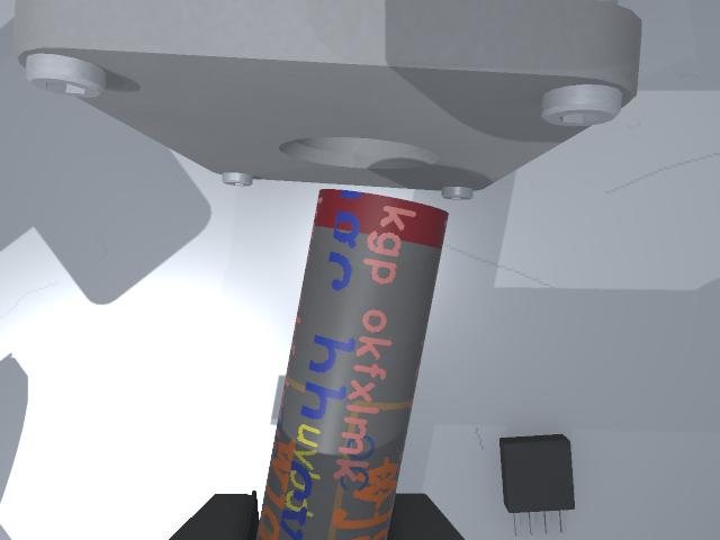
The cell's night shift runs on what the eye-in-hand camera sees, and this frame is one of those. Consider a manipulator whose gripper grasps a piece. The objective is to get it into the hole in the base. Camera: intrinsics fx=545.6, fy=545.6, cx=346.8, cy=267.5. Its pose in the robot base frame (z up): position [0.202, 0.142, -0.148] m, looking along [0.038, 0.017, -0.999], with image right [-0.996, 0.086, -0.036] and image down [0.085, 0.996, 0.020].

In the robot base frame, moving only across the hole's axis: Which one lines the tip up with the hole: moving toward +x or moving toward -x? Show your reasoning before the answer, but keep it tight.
Move to the right ≈ -4.4 mm, along [-0.99, 0.15, 0.00]
Move further from the camera ≈ 3.2 mm, along [0.00, 0.00, -1.00]
x: -4.4 × -0.99 + 3.2 × 0.0 = 4.4 mm
Answer: +x
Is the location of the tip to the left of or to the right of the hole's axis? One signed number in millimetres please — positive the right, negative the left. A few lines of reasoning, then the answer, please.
Tip at [383, 202], hole at [358, 155]
Gap along the axis ≈ 7.7 mm
Pushed straight in, it lands at [387, 153]
Its miss has a component of 28.1 px to the right
Scale that way ≈ 6.33 px/mm
Offset = 28.1 / 6.33 = 4.4 mm
Answer: +4.4
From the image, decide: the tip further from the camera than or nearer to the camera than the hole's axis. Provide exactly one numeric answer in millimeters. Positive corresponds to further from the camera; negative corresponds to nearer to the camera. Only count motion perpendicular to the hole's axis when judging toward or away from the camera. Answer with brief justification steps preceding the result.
Tip at [383, 202], hole at [358, 155]
Gap along the axis ≈ 7.7 mm
Pushed straight in, it lands at [387, 153]
Its miss has a component of 3.9 px nearer to the camera
Scale that way ≈ 1.19 px/mm
Offset = 3.9 / 1.19 = 3.3 mm
Answer: -3.3
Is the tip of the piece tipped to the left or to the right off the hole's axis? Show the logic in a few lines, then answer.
Tip at [383, 202]
50 mm back along its center line: [325, 513]
If it were straight, that would be at [361, 520]
The difference has a component of 36.1 px to the left
At about 6.33 px/mm, that's 36.1 / 6.33 = 5.7 mm
Its tail end leans asin(5.7 / 50) = 7° that way, so its tip points to the right
Answer: right
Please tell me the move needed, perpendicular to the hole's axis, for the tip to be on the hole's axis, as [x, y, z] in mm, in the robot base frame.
[4.4, -0.7, -3.2]
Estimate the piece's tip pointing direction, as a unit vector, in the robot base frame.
[-0.27, -0.96, 0.01]
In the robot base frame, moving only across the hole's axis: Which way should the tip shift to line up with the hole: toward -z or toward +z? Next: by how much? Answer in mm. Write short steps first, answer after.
Move to the right ≈ -4.4 mm, along [-0.99, 0.15, 0.00]
Move further from the camera ≈ 3.2 mm, along [0.00, 0.00, -1.00]
z: -4.4 × 0.0 + 3.2 × -1.0 = -3.2 mm
Answer: 3.2 mm -z
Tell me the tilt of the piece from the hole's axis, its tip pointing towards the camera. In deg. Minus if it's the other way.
+1
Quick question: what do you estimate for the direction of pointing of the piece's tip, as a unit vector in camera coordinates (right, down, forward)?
[0.18, -0.98, -0.04]
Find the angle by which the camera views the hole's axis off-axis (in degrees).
80
